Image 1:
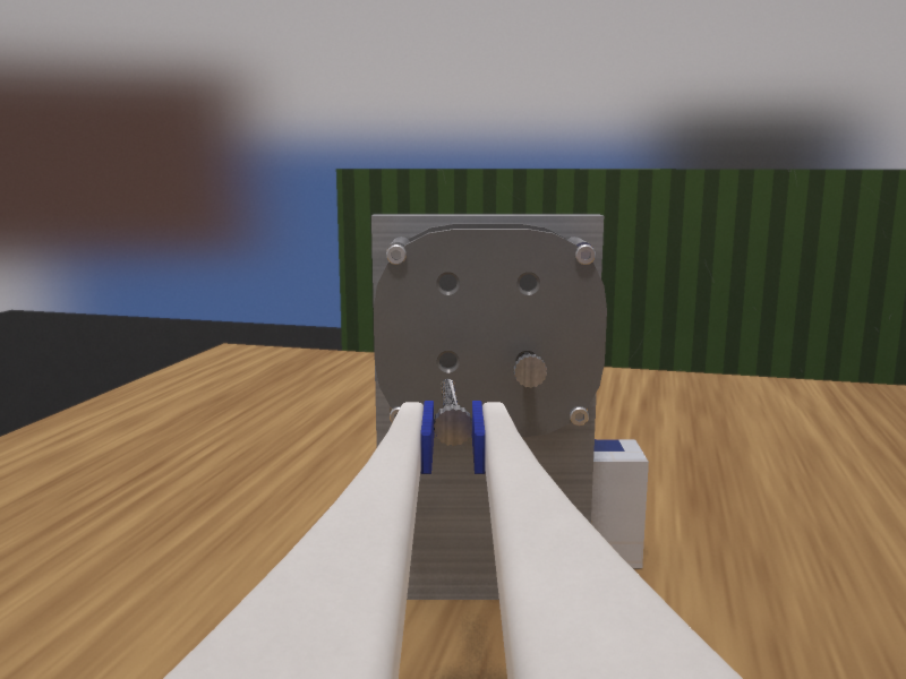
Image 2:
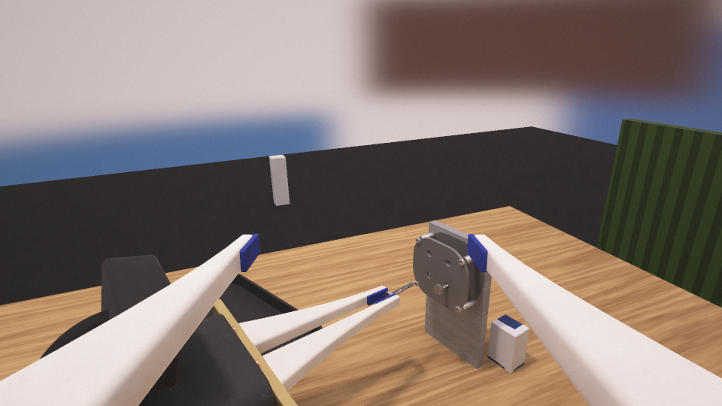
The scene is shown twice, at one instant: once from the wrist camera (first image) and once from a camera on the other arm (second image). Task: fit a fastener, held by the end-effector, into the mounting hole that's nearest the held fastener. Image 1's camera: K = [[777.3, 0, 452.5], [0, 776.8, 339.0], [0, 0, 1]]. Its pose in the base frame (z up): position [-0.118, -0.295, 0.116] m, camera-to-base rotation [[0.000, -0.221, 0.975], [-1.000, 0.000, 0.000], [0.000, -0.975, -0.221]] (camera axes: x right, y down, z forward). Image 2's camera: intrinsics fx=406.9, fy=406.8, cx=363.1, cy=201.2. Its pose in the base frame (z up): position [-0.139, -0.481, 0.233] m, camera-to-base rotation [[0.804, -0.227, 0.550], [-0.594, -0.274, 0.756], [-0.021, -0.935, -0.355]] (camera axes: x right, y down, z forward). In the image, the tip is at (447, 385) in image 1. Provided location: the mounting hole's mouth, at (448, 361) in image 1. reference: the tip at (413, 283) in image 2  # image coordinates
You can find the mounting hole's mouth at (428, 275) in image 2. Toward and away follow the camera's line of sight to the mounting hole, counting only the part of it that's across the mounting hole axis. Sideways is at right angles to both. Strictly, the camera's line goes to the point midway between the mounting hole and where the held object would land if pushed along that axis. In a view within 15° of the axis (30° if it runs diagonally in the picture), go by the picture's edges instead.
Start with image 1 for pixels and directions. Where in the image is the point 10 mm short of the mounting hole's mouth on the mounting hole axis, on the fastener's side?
(447, 373)
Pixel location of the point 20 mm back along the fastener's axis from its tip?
(452, 418)
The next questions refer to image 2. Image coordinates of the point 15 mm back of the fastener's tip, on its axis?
(398, 291)
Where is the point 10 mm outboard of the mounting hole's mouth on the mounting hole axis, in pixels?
(418, 279)
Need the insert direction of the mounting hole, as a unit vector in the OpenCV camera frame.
[0.80, -0.23, 0.55]
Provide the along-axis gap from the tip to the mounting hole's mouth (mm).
15.6 mm
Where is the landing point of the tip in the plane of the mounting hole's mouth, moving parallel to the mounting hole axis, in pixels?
(428, 276)
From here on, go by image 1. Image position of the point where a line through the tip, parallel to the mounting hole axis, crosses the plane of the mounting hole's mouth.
(448, 366)
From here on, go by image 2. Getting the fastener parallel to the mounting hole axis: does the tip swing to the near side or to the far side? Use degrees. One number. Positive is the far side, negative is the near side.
-1
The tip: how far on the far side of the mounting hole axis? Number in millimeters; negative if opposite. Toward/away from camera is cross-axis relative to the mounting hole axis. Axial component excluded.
+0.7
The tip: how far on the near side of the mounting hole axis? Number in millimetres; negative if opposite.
-0.7
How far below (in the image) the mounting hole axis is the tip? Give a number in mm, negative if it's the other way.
+0.8
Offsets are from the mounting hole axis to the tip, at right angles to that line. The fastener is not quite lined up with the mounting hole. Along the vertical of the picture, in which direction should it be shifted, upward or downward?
Upward
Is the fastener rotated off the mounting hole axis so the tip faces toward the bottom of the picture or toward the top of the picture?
up
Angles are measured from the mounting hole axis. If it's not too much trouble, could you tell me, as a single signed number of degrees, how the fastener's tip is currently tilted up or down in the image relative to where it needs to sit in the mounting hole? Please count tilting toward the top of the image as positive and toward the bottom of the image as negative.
+3°
